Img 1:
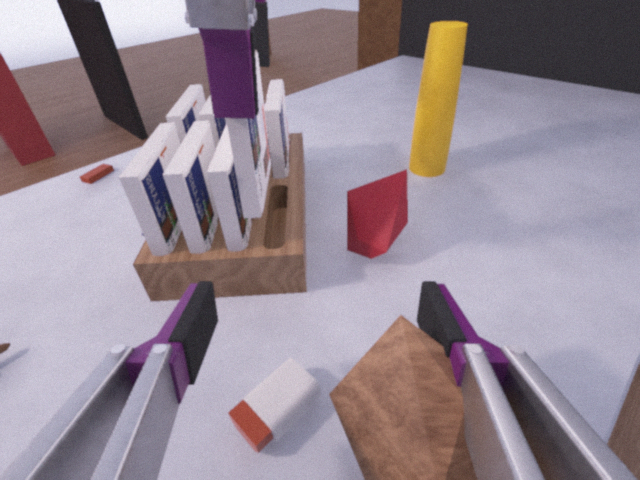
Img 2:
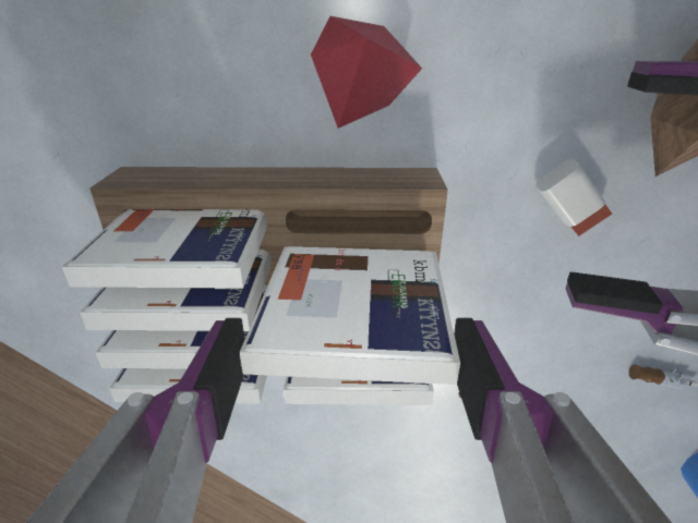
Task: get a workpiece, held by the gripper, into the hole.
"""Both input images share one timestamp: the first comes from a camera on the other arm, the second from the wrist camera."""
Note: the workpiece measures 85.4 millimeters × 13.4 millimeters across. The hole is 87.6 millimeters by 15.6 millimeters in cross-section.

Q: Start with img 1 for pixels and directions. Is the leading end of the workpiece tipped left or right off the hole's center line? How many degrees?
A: Left, 1.2°
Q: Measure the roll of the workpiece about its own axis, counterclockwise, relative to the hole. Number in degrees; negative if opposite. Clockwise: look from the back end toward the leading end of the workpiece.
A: 0.0
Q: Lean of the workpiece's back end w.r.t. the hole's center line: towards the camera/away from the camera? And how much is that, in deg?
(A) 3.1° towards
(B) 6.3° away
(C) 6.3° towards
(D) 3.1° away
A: D
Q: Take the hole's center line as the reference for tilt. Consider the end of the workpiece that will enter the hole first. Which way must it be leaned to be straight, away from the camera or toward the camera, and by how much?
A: Away from the camera, 3.1°
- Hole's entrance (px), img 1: [276, 213]
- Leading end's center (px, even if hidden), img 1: [258, 187]
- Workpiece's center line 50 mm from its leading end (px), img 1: [249, 121]
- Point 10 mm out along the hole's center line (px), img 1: [275, 202]
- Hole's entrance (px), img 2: [358, 222]
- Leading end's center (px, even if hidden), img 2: [358, 258]
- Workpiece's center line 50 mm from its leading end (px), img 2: [352, 310]
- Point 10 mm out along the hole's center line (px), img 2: [358, 229]
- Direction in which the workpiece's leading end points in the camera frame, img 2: [0.07, -0.49, 0.87]
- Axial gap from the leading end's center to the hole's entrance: 25 mm
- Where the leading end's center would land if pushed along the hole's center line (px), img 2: [358, 237]
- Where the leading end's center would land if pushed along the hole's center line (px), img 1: [263, 213]
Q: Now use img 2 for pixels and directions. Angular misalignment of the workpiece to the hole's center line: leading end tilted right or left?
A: Right
